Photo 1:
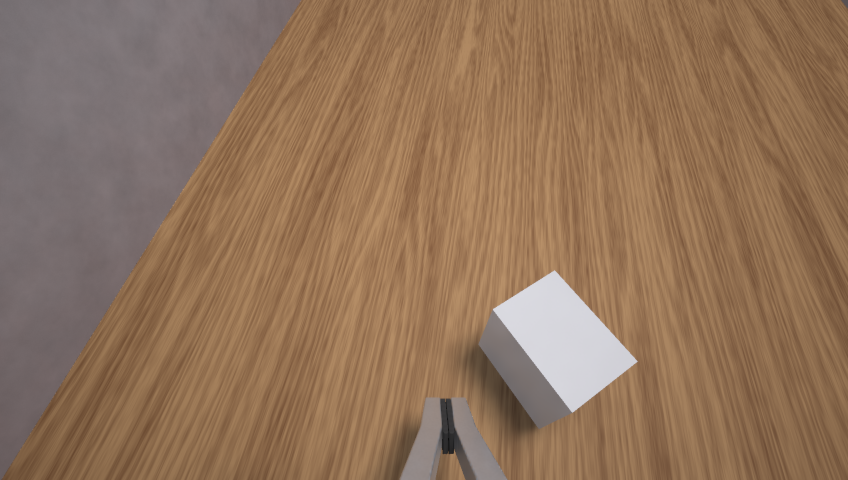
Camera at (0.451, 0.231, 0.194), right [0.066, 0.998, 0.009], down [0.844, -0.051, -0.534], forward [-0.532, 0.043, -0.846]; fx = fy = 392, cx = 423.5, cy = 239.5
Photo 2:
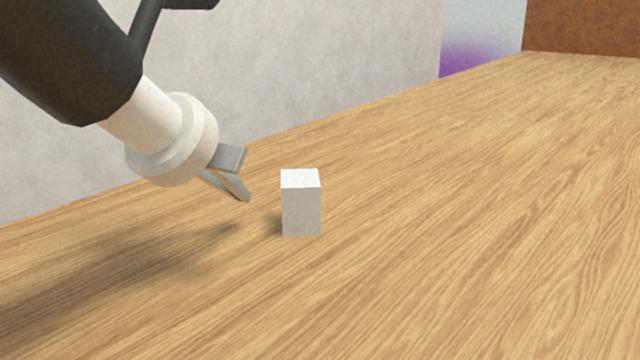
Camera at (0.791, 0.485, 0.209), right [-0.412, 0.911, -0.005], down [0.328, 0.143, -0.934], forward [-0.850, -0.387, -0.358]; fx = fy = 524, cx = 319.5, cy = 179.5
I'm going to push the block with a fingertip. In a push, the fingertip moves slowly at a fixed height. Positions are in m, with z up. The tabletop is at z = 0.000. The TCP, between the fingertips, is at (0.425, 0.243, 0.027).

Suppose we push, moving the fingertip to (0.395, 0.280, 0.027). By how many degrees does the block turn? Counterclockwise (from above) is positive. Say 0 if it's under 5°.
-19
